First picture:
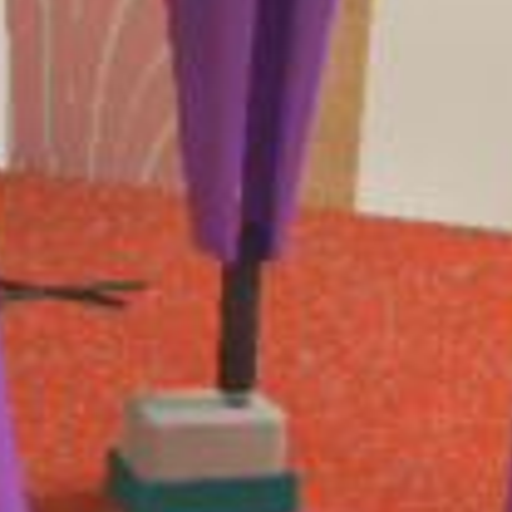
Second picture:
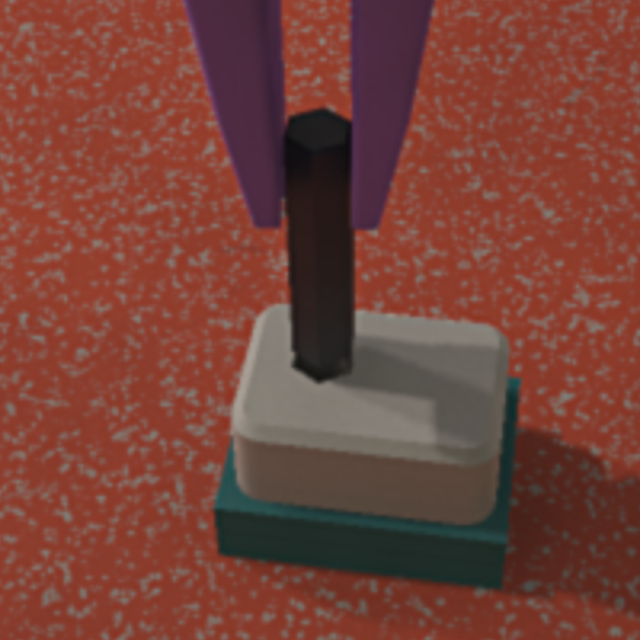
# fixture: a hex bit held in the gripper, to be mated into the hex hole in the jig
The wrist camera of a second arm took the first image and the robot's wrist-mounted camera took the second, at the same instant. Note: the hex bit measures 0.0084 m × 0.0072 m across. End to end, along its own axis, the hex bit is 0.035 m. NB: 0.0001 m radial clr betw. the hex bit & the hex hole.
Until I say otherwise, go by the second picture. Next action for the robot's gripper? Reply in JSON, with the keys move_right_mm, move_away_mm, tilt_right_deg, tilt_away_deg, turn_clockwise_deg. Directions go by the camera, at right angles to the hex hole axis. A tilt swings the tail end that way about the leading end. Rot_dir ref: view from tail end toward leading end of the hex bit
{"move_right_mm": 0.0, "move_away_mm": -0.1, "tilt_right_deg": 0, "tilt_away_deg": 0, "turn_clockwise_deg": 0}
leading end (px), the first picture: (234,392)
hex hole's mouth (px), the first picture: (234,402)
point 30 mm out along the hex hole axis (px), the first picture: (241,262)
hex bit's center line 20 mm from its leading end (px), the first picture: (239,300)
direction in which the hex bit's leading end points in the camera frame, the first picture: [-0.07, 0.93, 0.36]
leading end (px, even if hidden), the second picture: (323,344)
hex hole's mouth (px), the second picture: (324,356)
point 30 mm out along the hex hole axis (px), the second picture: (319,180)
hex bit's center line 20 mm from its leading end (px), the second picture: (321,229)
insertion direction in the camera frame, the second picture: [-0.01, 0.75, 0.66]
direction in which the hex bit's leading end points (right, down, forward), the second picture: [-0.01, 0.75, 0.66]
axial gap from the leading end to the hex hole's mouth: 2.2 mm
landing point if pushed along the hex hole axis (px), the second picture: (324,356)
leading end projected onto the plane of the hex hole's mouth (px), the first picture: (234,402)
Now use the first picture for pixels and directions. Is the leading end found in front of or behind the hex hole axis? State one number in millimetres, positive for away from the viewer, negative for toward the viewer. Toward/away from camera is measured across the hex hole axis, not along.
-0.1
